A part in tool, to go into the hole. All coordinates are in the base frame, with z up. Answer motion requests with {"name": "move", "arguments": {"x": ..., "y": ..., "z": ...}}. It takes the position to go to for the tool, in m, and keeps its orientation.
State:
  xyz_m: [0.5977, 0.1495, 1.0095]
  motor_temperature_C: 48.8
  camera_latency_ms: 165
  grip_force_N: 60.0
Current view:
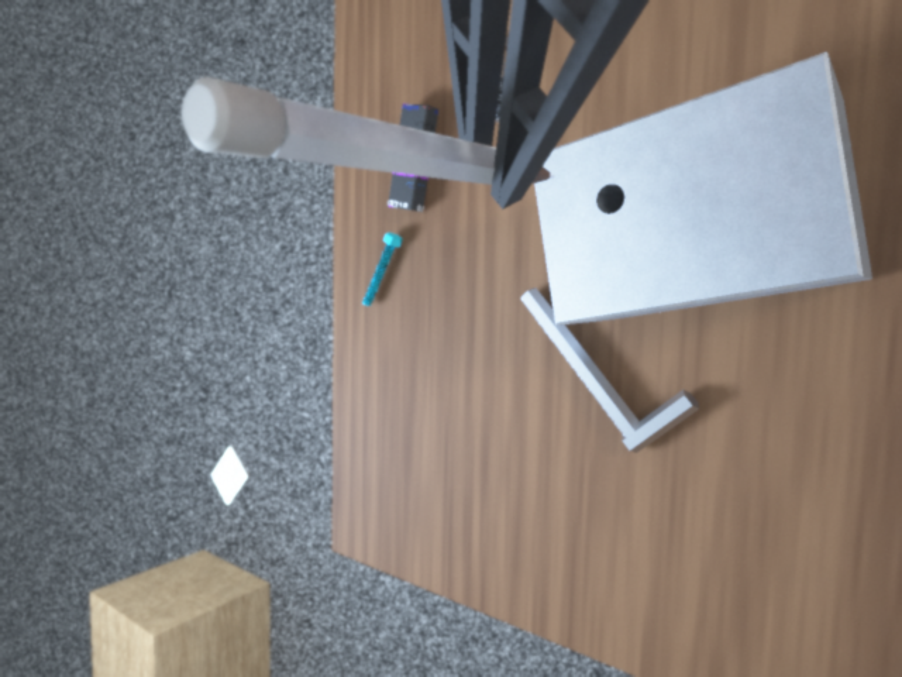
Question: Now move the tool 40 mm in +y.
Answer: {"name": "move", "arguments": {"x": 0.5977, "y": 0.1895, "z": 1.0095}}
